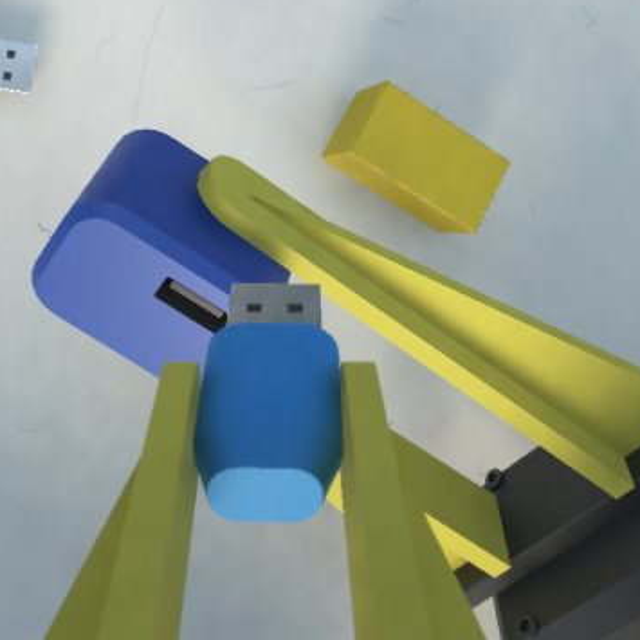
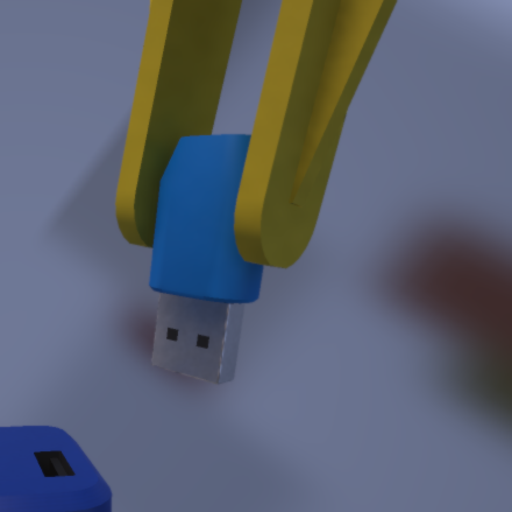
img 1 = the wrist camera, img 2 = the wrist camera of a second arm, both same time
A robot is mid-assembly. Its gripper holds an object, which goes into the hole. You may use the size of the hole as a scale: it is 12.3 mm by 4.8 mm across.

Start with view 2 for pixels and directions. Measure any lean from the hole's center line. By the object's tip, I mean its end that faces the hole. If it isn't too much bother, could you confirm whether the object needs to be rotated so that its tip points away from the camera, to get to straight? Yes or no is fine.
No
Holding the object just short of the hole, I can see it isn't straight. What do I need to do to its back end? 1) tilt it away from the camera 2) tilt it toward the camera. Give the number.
1
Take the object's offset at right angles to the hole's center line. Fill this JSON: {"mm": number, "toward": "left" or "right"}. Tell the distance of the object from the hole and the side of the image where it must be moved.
{"mm": 21, "toward": "left"}
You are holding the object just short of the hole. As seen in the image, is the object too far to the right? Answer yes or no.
Yes
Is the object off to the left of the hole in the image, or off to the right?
It's off to the right.
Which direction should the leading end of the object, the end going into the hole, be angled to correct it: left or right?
right
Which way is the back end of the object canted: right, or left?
It's canted right.
